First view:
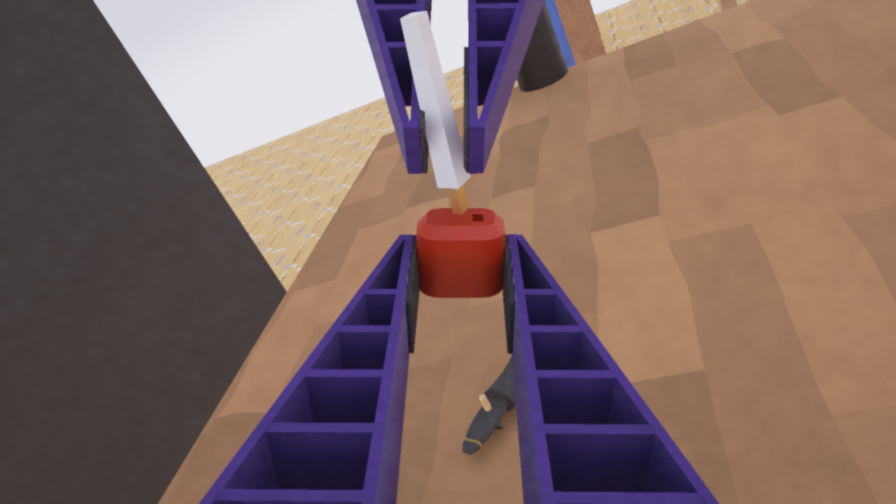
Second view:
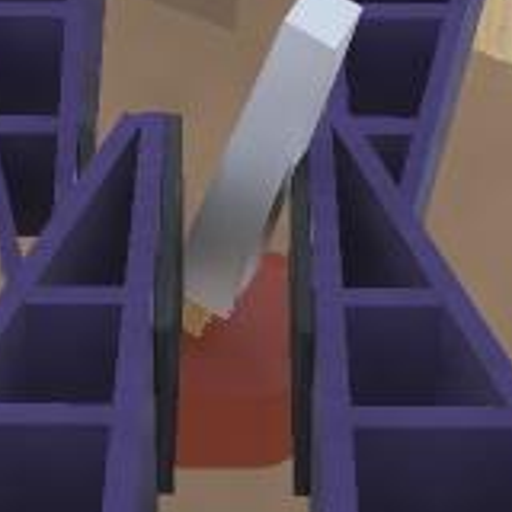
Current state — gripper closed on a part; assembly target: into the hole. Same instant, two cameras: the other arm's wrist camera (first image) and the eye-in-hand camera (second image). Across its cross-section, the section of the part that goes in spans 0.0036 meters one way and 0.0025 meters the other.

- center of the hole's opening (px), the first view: (477, 217)
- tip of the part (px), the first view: (461, 210)
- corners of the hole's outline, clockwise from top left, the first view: (472, 213), (483, 213), (483, 221), (472, 221)
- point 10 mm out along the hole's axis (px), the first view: (478, 179)
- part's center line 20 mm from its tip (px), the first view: (442, 135)
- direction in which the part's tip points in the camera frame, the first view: [0.22, 0.84, 0.49]
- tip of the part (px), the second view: (195, 316)
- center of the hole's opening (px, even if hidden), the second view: (149, 305)
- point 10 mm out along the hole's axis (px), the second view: (144, 251)
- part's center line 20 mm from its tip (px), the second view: (242, 205)
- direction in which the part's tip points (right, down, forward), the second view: [-0.19, 0.52, 0.83]
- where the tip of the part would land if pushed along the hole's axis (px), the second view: (195, 321)
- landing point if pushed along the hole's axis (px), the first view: (461, 214)

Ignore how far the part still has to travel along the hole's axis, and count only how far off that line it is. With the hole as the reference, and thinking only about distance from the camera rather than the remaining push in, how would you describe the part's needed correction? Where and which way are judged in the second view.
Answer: Further from the camera

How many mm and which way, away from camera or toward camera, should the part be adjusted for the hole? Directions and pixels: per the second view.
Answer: 1.9 mm away from the camera.

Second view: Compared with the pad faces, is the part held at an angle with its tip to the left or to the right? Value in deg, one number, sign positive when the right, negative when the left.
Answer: -11.9

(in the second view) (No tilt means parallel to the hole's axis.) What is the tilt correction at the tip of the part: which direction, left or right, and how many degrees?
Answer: Right, 11.9°

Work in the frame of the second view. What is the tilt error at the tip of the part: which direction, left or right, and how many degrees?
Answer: Left, 11.9°

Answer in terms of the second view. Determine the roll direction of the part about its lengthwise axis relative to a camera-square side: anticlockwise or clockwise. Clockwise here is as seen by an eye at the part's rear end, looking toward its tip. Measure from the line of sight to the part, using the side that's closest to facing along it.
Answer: clockwise

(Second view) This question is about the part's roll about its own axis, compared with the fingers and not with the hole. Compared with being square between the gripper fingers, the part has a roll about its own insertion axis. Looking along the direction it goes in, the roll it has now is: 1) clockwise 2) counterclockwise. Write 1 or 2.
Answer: 1

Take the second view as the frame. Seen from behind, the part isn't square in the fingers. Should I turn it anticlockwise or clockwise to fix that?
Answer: anticlockwise

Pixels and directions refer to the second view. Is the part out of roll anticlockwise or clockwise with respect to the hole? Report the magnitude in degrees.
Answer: clockwise, 28.3°

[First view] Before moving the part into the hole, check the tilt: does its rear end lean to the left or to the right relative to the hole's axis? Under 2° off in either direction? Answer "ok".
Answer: left

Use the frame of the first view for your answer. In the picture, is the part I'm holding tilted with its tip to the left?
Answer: No
